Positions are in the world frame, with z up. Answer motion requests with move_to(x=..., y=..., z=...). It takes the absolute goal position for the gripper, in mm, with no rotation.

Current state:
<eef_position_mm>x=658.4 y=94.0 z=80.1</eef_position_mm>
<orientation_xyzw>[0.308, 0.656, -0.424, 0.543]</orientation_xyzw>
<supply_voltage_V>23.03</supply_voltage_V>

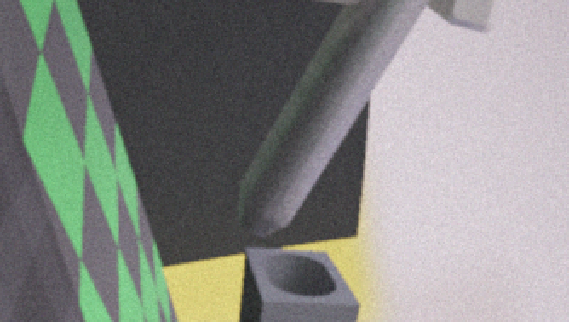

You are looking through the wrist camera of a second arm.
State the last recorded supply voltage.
23.03 V
